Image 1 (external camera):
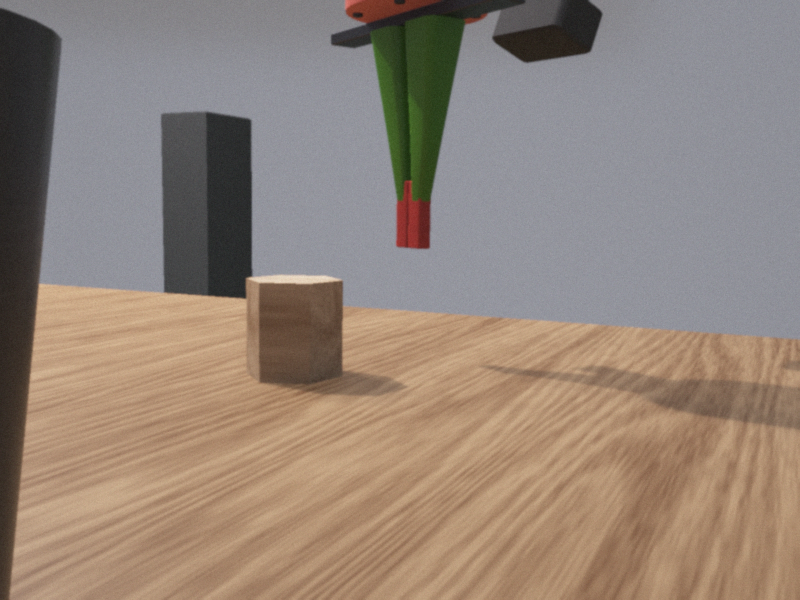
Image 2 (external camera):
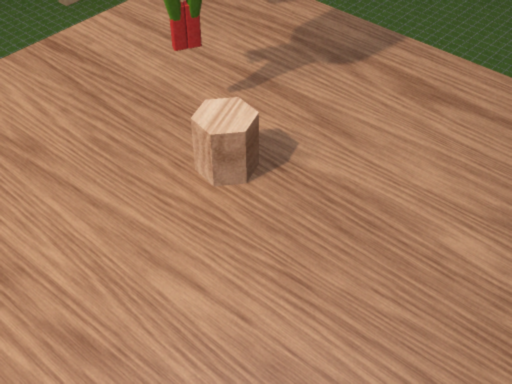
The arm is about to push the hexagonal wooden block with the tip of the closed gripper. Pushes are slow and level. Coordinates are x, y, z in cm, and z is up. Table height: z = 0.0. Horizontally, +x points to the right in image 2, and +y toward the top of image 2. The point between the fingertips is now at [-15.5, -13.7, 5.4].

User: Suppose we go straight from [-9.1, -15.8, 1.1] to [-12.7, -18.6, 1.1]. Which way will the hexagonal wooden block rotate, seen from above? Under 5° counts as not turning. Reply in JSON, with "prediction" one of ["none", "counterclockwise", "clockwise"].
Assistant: {"prediction": "counterclockwise"}
